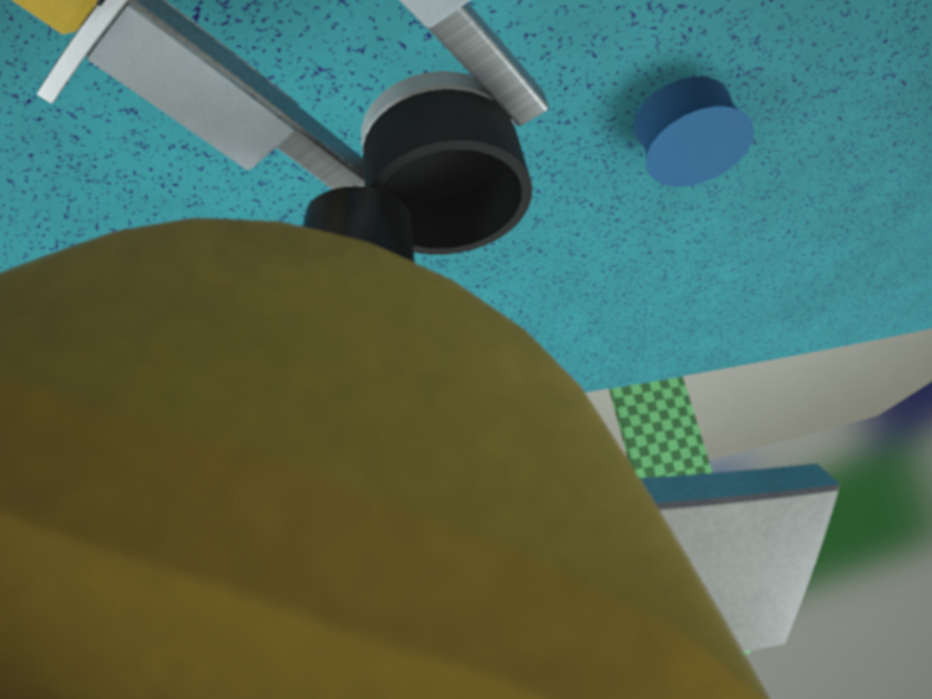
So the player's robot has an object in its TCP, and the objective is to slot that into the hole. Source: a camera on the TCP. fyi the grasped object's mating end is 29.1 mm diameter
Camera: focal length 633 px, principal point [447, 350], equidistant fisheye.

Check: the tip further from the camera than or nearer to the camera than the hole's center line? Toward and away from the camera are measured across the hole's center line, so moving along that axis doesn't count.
Nearer
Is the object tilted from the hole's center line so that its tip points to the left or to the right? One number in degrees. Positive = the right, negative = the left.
5.8
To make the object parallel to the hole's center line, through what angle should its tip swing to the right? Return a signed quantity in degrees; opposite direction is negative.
-5.8
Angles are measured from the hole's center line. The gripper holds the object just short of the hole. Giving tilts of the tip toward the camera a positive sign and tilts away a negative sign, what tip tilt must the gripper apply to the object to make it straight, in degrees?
-5.2°
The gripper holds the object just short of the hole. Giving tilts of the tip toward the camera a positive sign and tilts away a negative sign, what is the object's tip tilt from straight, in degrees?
+5.2°
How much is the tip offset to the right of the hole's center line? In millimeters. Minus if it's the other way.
-26
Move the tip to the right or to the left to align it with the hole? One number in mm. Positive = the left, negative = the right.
-26
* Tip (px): [357, 219]
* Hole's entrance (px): [450, 203]
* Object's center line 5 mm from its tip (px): [356, 234]
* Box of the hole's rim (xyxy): [377, 149, 521, 248]
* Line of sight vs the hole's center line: 47.8°
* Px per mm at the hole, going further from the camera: 2.4
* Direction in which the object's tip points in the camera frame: [-0.03, -0.91, 0.41]
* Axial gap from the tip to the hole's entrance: 3 mm
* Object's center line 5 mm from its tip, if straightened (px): [358, 233]
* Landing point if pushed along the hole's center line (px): [357, 210]
